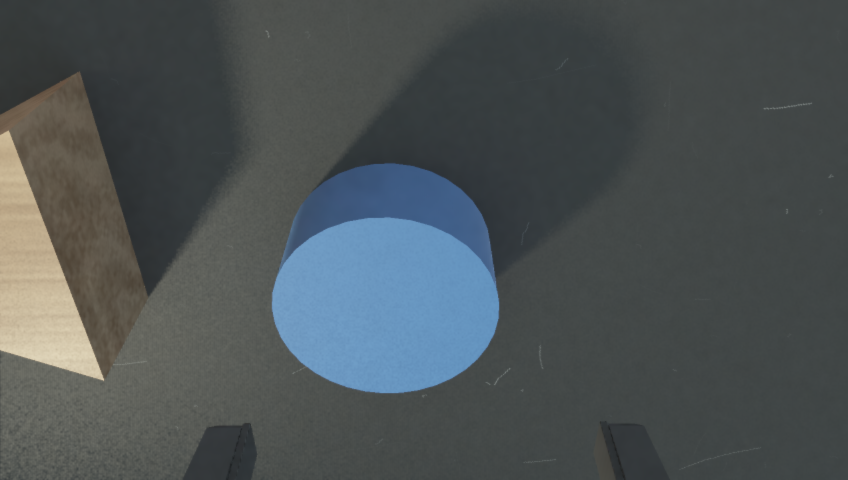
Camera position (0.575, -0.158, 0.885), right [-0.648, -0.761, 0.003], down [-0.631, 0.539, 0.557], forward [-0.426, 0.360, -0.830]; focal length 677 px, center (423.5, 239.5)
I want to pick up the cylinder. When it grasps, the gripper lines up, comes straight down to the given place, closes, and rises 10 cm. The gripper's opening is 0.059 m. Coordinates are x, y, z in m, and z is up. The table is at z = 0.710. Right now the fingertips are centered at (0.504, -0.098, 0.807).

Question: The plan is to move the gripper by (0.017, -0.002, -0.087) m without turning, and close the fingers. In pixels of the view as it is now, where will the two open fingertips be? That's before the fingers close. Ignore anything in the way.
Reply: (277, 141) and (498, 140)

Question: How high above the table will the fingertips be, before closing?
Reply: 0.010 m

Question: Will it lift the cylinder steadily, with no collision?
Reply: No

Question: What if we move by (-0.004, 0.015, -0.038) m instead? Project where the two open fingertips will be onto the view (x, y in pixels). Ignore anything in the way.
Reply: (254, 343) and (511, 341)
